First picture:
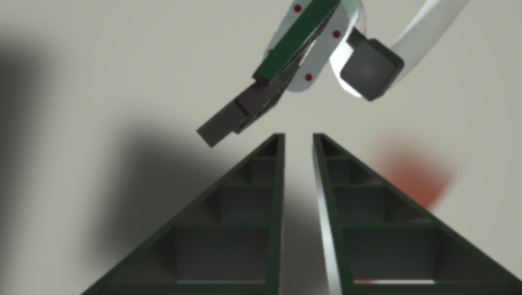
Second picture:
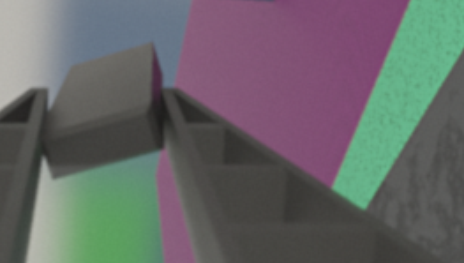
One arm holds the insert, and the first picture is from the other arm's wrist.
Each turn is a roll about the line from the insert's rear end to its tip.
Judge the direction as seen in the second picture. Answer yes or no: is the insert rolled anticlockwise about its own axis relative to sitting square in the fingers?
Yes
